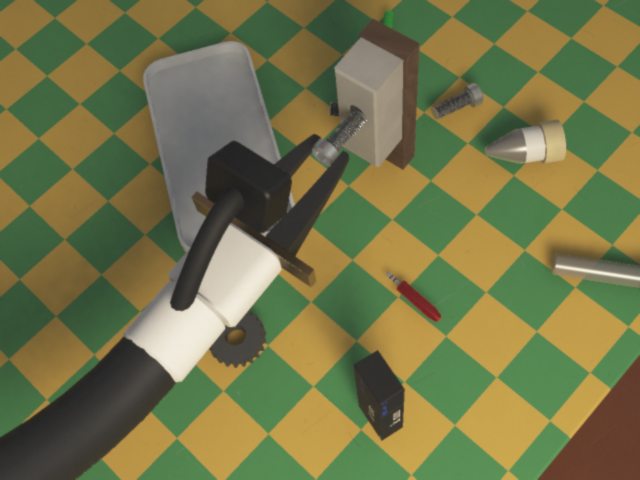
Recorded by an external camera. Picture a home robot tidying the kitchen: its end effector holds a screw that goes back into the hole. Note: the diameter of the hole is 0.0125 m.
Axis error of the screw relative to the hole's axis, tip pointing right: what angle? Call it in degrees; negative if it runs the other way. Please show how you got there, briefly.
Tip at (360, 116)
30 mm back along its center line: (331, 146)
If it were straight, that would be at (334, 147)
The difference has a component of 2.7 px left
At about 1.5 px/mm, that's 2.7 / 1.5 = 1.8 mm
Its back end leans asin(1.8 / 30) = 3° that way, so its tip points right
Answer: 3
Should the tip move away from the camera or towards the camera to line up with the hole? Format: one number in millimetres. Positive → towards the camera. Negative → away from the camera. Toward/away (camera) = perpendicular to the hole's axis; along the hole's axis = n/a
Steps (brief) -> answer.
Tip at (360, 116), hole at (356, 112)
Gap along the axis ≈ 1.4 mm
Pushed straight in, it lands at (361, 115)
Its miss has a component of 1.4 px towards the camera
Scale that way ≈ 0.65 px/mm
Offset = 1.4 / 0.65 = 2.2 mm
Answer: -2.2
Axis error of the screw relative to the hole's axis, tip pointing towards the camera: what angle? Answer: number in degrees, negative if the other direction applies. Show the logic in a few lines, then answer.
If it were straight, the screw would be seen about 64° from end-on
It's seen about 66° from end-on
Its back end leans 66 - 64 = 2° away from the camera, so its tip points towards the camera
Answer: 2
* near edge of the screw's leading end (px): (362, 113)
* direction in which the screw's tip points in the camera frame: [0.65, -0.70, 0.28]
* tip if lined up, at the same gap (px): (355, 114)
